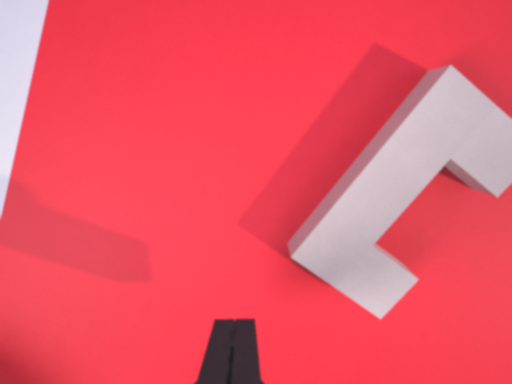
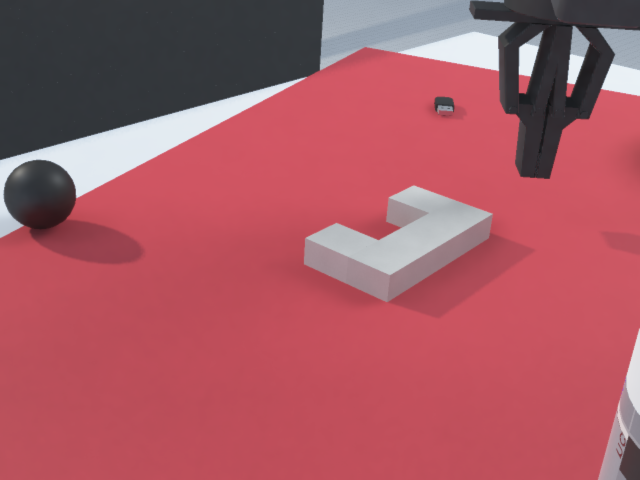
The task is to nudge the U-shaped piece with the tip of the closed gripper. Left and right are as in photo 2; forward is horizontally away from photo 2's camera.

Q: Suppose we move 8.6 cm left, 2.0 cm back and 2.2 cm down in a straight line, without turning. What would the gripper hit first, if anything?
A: The U-shaped piece
